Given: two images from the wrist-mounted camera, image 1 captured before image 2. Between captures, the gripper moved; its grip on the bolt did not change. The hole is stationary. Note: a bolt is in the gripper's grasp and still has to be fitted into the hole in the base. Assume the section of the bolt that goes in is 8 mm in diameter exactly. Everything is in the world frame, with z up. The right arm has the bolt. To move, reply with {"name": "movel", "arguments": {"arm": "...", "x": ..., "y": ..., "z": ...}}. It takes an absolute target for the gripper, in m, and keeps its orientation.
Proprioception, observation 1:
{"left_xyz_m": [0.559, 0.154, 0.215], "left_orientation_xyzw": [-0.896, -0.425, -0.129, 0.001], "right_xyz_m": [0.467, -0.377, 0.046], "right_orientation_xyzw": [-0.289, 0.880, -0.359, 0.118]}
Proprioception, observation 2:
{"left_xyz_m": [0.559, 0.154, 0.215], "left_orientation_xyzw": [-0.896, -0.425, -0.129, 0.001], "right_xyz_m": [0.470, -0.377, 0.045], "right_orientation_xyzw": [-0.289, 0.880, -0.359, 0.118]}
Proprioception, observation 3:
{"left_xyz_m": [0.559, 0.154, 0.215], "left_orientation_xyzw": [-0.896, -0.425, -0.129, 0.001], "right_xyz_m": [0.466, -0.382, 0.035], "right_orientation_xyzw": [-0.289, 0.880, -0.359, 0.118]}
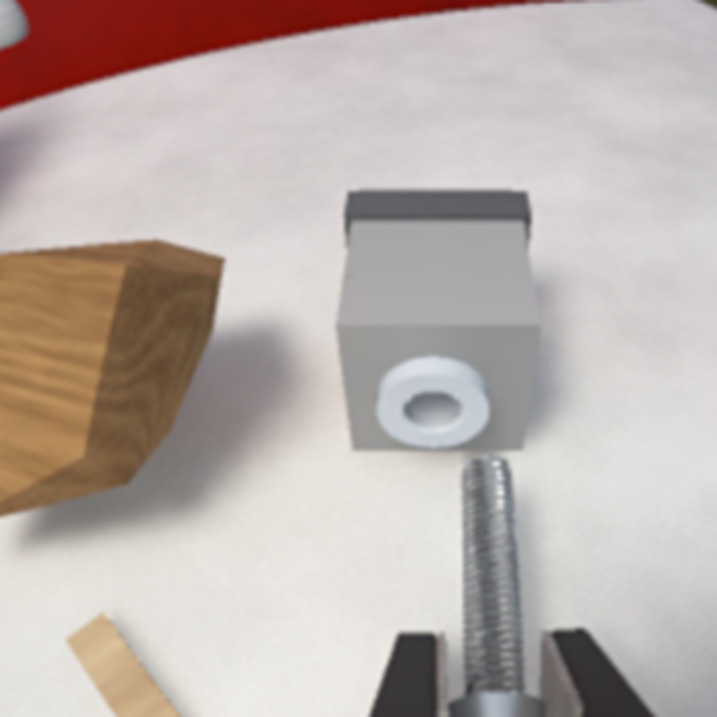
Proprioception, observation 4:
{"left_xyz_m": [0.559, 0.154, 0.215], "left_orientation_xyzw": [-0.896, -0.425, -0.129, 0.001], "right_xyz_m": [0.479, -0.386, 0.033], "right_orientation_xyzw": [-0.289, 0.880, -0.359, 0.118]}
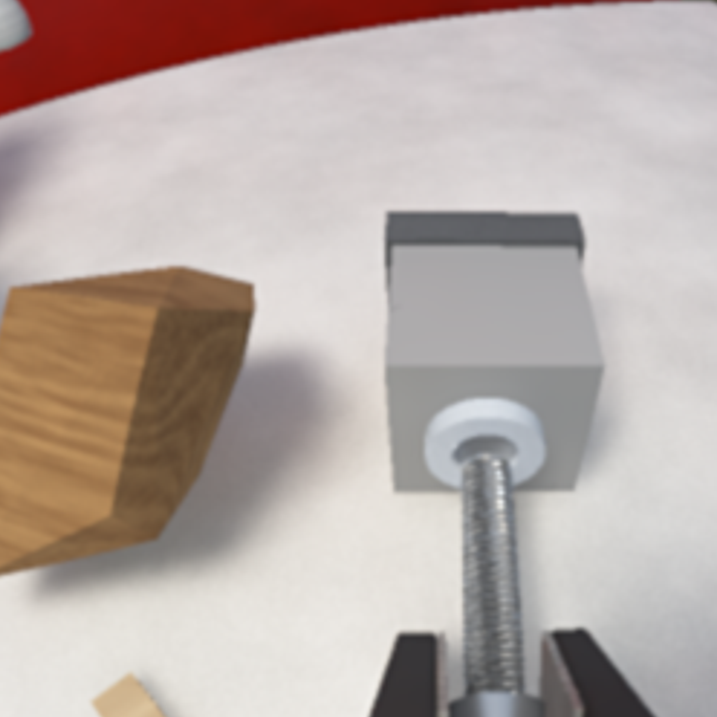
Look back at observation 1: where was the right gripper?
[0.467, -0.377, 0.046]
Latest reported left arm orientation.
[-0.896, -0.425, -0.129, 0.001]
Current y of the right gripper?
-0.386
